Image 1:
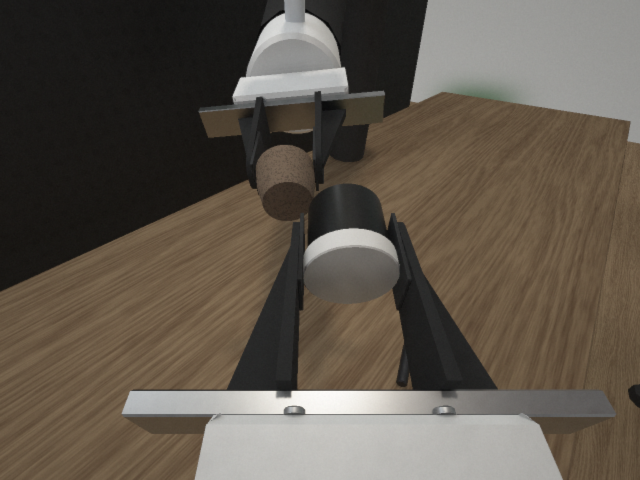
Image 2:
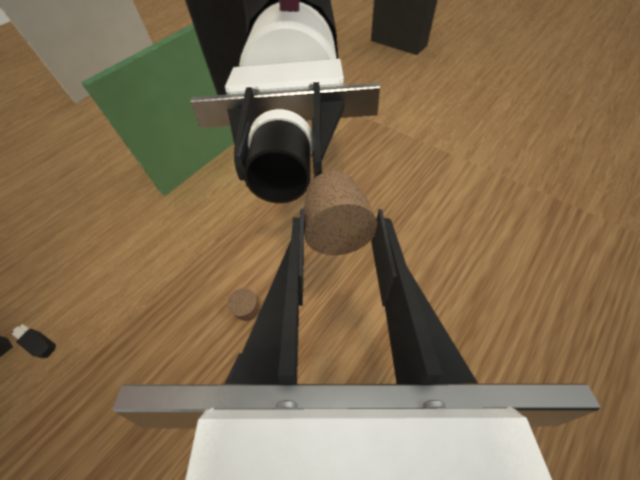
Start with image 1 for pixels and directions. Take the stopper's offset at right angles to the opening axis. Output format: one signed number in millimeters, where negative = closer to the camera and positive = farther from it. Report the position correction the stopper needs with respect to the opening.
-2.0

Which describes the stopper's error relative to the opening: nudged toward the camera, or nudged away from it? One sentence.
It's nudged away from the camera.

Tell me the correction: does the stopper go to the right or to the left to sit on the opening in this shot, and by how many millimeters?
To the right, 24.2 millimeters

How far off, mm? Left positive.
24.2 mm

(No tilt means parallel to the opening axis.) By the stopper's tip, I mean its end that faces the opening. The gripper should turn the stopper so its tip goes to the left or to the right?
So the tip goes to the left.
